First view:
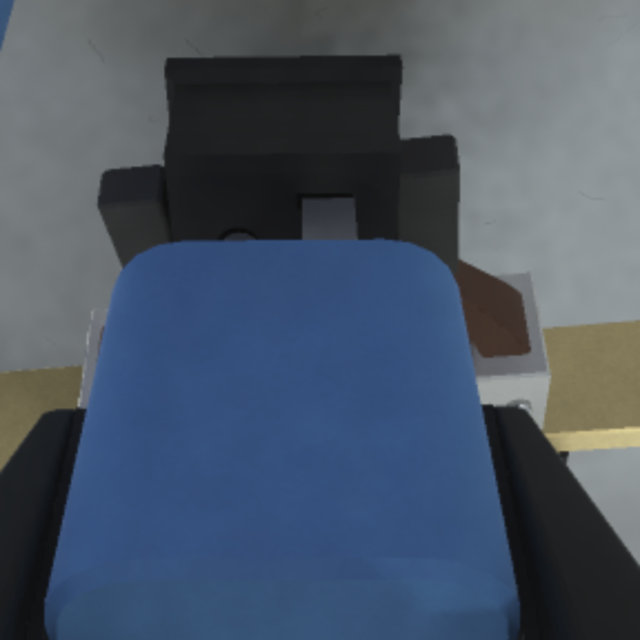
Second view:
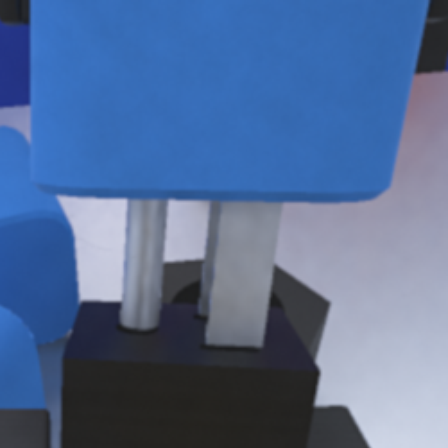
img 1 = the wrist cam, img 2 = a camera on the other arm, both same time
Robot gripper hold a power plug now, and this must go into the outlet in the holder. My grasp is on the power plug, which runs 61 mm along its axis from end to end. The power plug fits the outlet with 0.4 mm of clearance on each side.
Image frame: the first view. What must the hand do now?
It's lined up and straight, so push it straight in.
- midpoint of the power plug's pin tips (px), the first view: (286,246)
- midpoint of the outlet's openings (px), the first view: (284,245)
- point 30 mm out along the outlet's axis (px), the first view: (282,409)
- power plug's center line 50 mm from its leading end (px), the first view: (283,561)
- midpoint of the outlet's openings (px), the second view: (183,330)
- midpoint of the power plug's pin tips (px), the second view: (186,328)
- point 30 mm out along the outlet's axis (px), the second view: (209,62)
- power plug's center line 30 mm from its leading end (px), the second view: (211,60)
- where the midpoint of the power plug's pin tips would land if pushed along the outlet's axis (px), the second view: (186,330)
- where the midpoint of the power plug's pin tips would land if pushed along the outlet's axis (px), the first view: (286,245)

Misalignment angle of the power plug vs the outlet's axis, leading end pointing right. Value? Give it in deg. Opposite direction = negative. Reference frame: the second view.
0
